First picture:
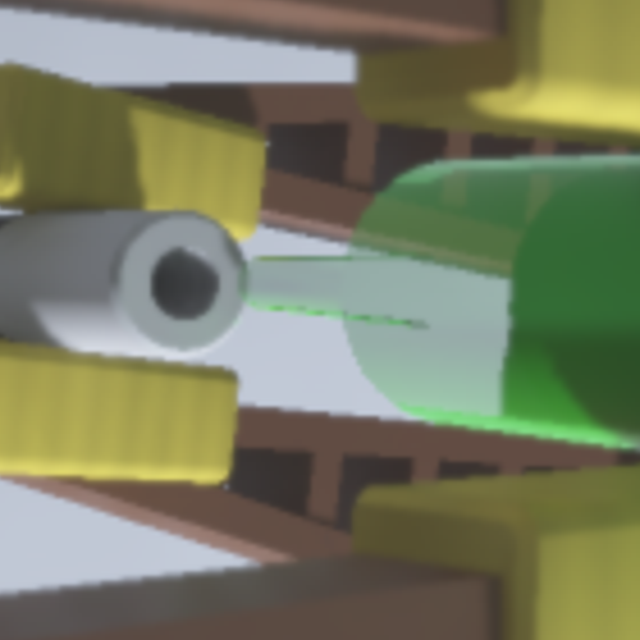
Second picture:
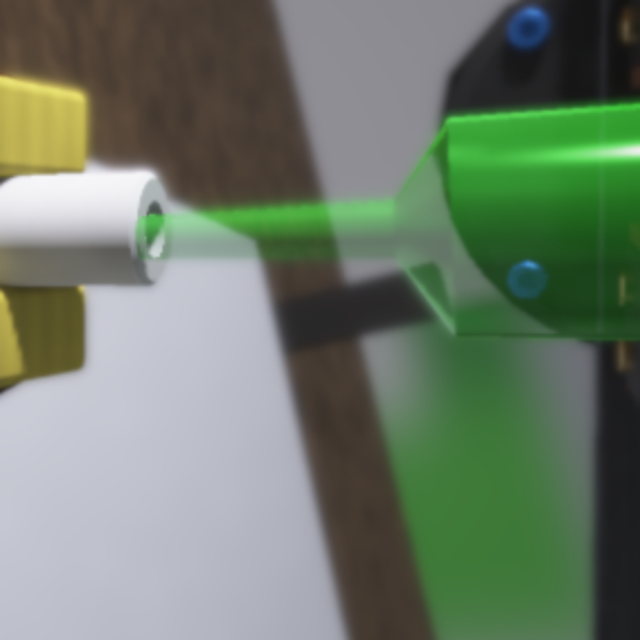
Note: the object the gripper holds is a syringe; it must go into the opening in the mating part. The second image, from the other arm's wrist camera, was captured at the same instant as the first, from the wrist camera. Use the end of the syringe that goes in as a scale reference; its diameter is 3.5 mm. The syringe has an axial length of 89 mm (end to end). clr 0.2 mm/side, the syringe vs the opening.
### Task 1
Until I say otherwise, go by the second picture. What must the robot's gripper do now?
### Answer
Shift the syringe 0.6 mm toward the top of the picture and 4.1 mm to the far side. Then push it straight in.
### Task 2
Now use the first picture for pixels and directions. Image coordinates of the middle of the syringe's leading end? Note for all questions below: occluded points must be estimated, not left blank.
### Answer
(261, 282)
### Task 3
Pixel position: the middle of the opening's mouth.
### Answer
(185, 283)
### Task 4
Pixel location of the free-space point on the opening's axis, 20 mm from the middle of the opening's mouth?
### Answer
(407, 288)
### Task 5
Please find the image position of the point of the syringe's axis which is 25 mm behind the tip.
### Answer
(542, 296)
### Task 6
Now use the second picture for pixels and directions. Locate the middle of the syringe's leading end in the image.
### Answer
(142, 238)
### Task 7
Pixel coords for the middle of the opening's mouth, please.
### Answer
(155, 229)
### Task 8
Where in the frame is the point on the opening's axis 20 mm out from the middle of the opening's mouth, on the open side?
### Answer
(472, 224)
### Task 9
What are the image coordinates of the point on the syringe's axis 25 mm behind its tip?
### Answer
(583, 223)
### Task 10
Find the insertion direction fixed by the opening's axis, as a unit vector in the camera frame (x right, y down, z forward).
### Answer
[-0.92, 0.01, 0.39]
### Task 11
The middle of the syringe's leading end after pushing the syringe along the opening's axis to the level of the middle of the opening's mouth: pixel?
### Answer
(134, 238)
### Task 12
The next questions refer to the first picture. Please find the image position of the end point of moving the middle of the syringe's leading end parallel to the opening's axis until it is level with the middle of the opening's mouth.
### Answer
(256, 282)
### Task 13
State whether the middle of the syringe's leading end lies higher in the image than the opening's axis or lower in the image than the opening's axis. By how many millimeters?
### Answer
higher, 0.1 mm
